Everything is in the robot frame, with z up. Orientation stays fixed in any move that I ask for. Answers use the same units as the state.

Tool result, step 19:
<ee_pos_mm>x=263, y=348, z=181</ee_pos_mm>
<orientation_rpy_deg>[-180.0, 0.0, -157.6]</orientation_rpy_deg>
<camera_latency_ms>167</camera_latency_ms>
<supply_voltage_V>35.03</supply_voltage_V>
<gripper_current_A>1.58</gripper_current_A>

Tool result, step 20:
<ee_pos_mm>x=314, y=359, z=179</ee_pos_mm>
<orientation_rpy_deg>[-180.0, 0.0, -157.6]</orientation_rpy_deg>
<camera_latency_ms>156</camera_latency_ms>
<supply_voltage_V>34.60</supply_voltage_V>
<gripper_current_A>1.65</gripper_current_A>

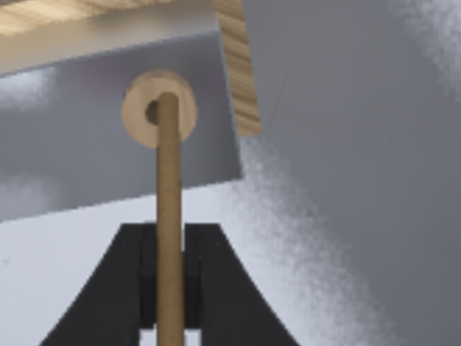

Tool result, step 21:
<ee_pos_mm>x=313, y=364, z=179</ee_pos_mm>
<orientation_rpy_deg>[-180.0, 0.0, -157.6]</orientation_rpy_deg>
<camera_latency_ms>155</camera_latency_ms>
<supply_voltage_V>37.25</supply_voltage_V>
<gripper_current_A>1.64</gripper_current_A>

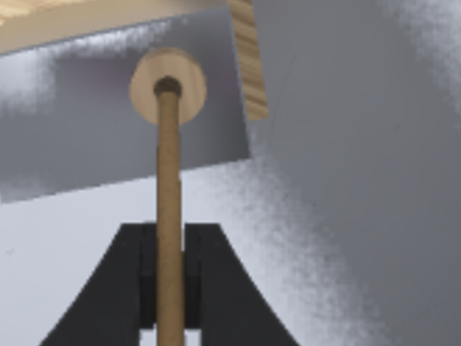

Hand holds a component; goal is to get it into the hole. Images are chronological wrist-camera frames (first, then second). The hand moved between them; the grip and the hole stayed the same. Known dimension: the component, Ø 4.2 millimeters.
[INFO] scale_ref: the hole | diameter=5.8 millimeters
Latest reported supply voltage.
37.25 V
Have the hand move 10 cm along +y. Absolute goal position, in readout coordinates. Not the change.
x=313, y=464, z=179
